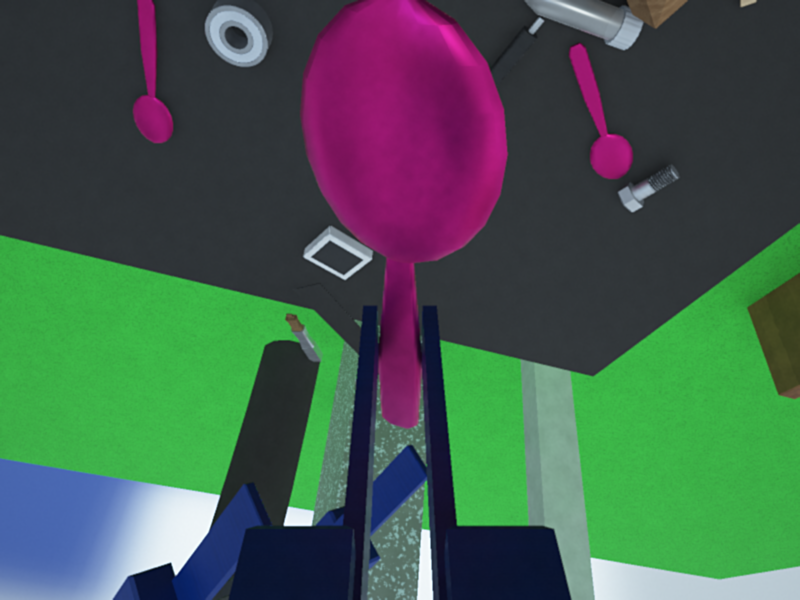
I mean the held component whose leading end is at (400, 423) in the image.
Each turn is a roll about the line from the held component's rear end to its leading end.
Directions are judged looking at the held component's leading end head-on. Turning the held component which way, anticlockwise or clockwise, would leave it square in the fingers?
Clockwise
